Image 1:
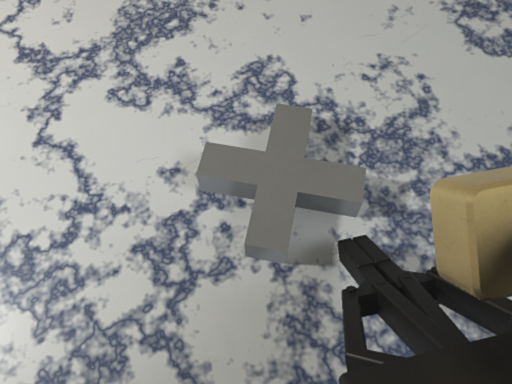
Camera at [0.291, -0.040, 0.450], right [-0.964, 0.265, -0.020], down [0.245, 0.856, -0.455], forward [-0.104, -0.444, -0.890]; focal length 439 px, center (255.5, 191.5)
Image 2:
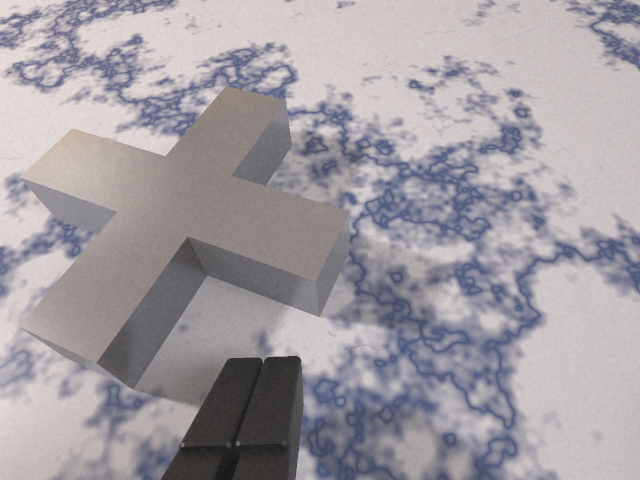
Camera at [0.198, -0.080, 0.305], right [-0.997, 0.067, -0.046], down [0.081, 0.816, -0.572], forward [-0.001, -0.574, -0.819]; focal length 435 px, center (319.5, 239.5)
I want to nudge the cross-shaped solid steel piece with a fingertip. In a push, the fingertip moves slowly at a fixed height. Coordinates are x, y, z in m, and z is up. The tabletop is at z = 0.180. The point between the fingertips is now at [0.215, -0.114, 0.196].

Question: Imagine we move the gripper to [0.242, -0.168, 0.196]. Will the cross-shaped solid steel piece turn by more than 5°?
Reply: No
